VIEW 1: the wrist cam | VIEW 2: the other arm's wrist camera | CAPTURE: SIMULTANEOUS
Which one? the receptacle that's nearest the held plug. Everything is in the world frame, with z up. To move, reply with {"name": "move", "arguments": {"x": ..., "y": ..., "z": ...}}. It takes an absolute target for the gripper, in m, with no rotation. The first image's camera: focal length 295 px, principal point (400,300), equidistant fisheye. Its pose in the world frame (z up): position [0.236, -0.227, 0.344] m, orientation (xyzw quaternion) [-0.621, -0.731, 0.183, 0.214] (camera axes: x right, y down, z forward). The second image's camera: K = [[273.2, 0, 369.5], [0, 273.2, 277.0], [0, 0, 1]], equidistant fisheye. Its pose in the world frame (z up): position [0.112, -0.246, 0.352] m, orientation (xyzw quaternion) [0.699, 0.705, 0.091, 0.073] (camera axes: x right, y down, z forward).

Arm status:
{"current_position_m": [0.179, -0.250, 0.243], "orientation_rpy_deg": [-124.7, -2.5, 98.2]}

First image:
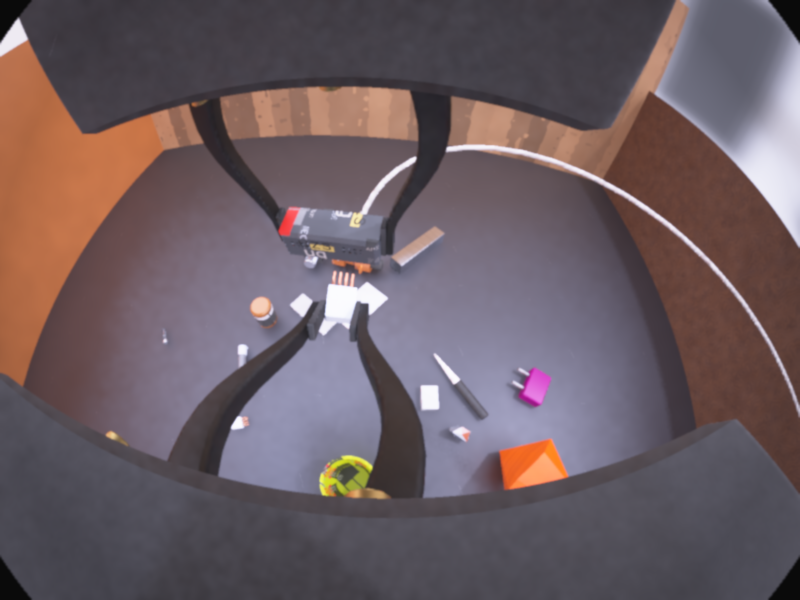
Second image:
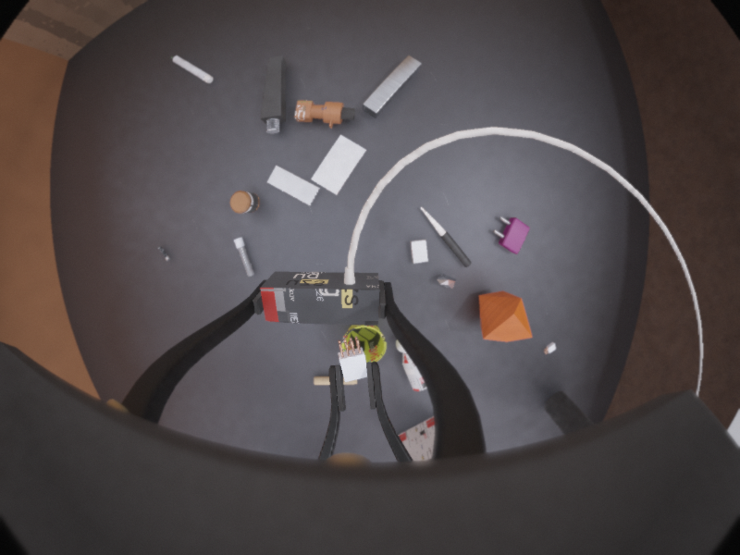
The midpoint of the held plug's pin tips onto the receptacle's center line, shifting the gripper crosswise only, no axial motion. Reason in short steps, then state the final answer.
Now at [0.179, -0.250, 0.243]
Move by [0.000, 0.001, 0.001]
x: 0.179 + 0.000 = 0.179
y: -0.250 + 0.001 = -0.249
z: 0.243 + 0.001 = 0.244
Final answer: {"name": "move", "arguments": {"x": 0.179, "y": -0.249, "z": 0.244}}
